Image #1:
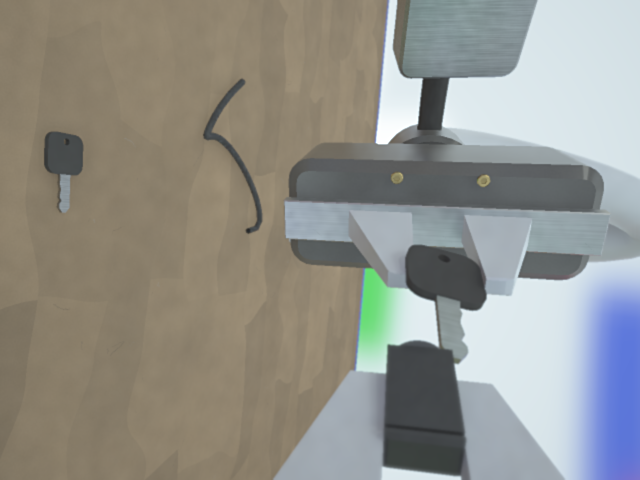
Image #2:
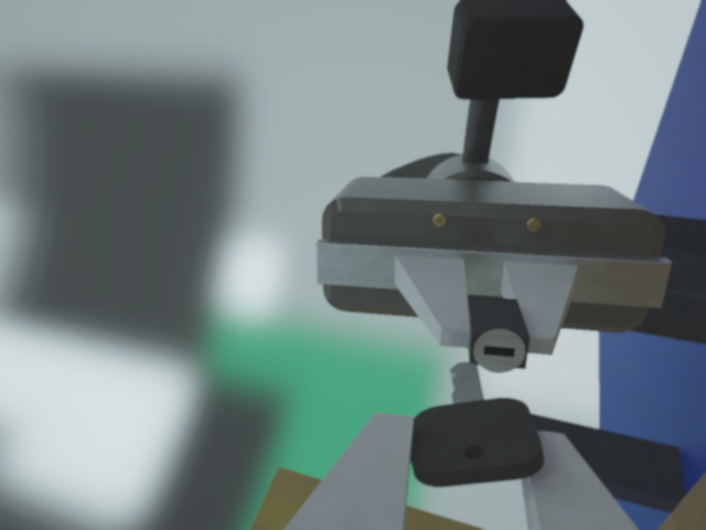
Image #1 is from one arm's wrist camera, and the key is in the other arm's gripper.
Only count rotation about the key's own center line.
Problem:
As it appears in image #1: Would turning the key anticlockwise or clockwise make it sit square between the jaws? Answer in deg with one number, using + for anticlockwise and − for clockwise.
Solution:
+15
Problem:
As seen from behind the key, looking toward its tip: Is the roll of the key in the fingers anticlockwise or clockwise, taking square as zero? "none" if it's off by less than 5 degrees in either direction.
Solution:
Anticlockwise
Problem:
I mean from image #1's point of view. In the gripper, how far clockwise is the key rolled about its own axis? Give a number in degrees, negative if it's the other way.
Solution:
+15
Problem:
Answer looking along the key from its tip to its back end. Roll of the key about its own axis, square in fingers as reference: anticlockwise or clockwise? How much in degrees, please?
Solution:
Clockwise, 15 degrees
